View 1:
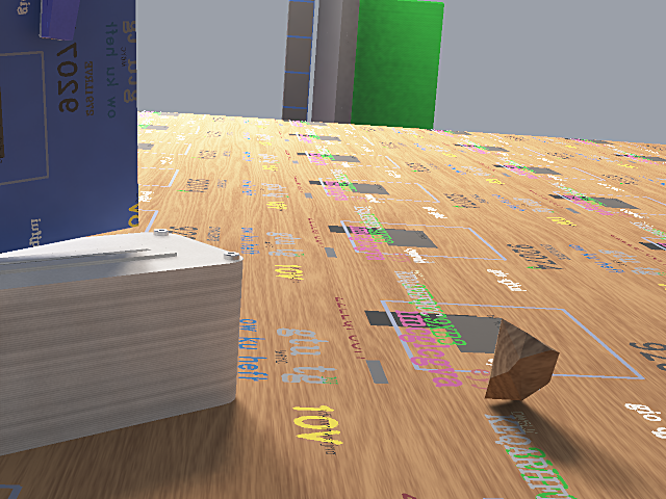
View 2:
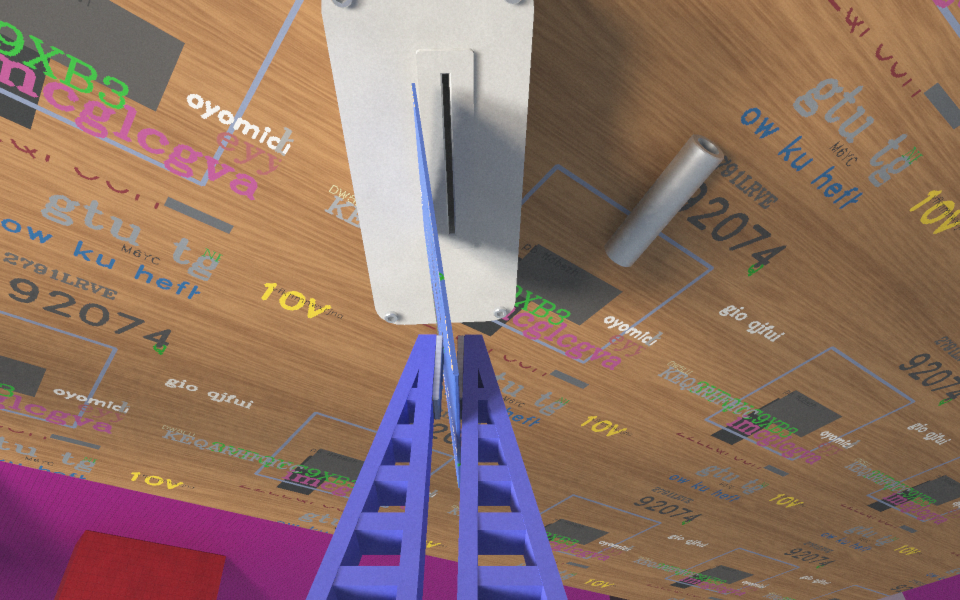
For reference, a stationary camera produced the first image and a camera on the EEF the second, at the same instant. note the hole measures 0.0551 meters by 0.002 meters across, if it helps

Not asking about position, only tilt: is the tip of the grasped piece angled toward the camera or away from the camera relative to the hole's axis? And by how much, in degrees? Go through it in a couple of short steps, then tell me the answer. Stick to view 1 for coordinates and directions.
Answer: If it were straight, the grasped piece would be seen about 78° from end-on
It's seen about 71° from end-on
Its tail end leans 78 - 71 = 7° toward the camera, so its tip points away from the camera
Answer: away, 7°
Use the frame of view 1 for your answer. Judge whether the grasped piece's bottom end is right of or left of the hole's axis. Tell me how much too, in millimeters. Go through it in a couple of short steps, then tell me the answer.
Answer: Tip at (60,241), hole at (68,257)
Gap along the axis ≈ 3.1 mm
Pushed straight in, it lands at (60,251)
Its miss has a component of 8.2 px left
Scale that way ≈ 3.44 px/mm
Offset = 8.2 / 3.44 = 2.4 mm
Answer: left, 2.4 mm
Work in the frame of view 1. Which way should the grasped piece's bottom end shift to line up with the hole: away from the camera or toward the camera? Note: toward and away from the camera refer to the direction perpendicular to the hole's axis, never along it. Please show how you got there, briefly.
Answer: View 1: tip at (60,241), hole at (68,257)
View 2: tip at (419,165), hole at (449,163)
Let g be the gap along the axis, d the offset away from view 1's camera, and s the offset to the right in view 1
s ≈ -2.4 mm
In view 1 it looks 4.8 mm out along the axis: 0.98 g + 0.22 d = 4.8
In view 2 it looks -8.4 mm across the axis (right is positive): -0.88 d + 0.47 s = -8.4
Solving: g = 3.0 mm, d = 8.3 mm
Answer: toward
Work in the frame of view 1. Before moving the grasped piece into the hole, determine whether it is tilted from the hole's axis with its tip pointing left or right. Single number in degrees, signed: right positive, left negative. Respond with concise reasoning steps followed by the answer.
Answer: Tip at (60,241)
50 mm back along its center line: (53,77)
If it were straight, that would be at (63,75)
The difference has a component of 9.4 px left
At about 3.57 px/mm, that's 9.4 / 3.57 = 2.6 mm
Its tail end leans asin(2.6 / 50) = 3° that way, so its tip points right
Answer: 3
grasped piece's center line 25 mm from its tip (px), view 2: (428,227)
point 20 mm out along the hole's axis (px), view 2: (451,205)
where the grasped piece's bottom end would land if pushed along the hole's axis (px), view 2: (420,159)
